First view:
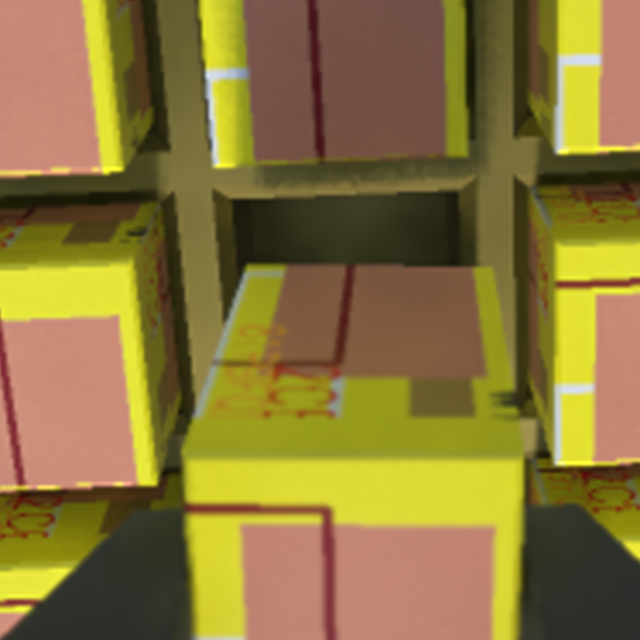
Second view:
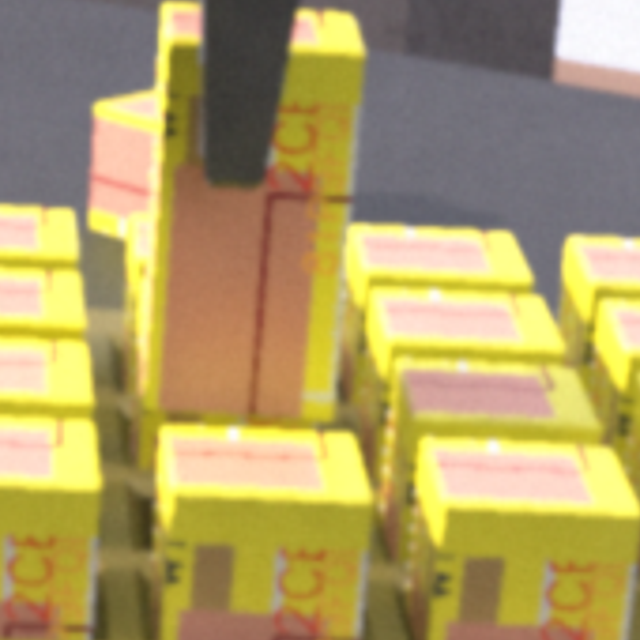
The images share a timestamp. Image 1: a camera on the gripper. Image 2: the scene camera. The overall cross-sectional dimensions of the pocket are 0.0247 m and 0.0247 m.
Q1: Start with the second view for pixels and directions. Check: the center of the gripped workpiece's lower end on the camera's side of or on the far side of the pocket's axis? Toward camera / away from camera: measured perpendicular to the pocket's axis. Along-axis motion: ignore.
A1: Camera's side

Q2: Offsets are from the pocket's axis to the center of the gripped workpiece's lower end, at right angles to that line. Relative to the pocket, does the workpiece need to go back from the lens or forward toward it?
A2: Back from the lens, 2.0 mm.

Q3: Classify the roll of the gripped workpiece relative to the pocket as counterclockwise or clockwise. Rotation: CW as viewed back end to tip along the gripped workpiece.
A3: Clockwise

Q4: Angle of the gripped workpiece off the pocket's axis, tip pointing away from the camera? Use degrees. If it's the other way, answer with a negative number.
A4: -2

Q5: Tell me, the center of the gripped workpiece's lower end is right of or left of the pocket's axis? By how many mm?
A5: Left, 1.6 mm

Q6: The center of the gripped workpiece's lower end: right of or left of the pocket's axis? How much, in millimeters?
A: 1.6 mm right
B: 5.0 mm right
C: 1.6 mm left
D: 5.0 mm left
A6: C

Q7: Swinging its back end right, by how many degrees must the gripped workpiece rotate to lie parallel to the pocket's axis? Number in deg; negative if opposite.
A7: 0
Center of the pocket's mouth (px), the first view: (350, 308)
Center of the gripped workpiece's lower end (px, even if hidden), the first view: (370, 379)
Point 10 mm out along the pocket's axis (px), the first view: (350, 338)
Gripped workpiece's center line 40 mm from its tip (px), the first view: (357, 565)
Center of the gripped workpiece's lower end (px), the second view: (234, 391)
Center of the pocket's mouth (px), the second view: (236, 518)
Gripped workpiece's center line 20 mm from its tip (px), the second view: (246, 236)
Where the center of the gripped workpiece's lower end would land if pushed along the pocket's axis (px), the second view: (223, 522)
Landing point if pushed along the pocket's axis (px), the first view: (368, 323)

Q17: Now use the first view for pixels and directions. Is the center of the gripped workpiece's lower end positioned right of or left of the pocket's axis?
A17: Right

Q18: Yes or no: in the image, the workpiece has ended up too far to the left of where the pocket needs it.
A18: No
